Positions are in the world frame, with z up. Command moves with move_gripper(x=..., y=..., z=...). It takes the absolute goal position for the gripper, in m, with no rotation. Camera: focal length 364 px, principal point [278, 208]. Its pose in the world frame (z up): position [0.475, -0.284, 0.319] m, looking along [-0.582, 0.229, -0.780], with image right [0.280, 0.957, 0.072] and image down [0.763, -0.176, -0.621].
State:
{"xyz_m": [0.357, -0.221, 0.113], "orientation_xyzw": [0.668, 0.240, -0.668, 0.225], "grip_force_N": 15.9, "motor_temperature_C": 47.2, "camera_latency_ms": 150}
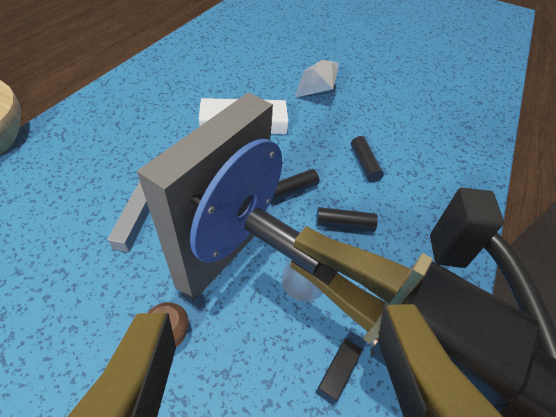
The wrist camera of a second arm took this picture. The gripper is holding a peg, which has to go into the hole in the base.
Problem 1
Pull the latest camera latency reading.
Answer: 150 ms
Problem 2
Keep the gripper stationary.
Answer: move_gripper(x=0.357, y=-0.221, z=0.113)
